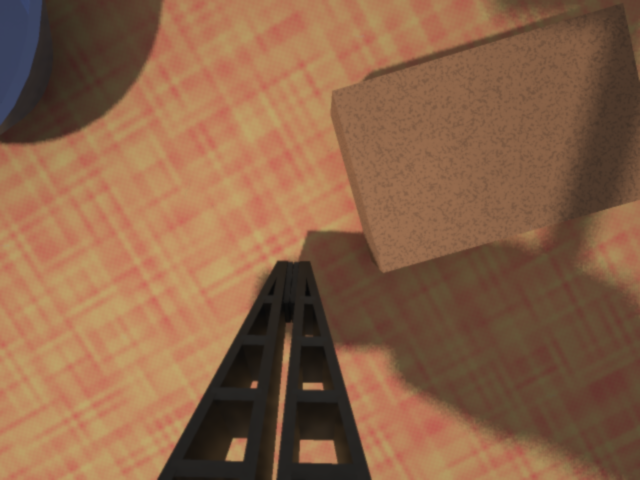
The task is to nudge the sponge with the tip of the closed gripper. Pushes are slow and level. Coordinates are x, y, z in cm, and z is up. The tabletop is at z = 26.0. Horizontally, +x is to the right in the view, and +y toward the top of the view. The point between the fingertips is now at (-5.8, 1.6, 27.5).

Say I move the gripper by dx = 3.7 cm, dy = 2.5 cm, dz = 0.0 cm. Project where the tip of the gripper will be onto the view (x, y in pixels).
(395, 204)

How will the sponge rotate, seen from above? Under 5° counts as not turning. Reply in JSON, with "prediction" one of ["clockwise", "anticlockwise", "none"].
{"prediction": "none"}

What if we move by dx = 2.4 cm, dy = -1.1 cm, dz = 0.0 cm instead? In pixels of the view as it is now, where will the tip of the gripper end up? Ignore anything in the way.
(358, 300)

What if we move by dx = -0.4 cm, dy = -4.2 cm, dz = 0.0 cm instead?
(285, 381)
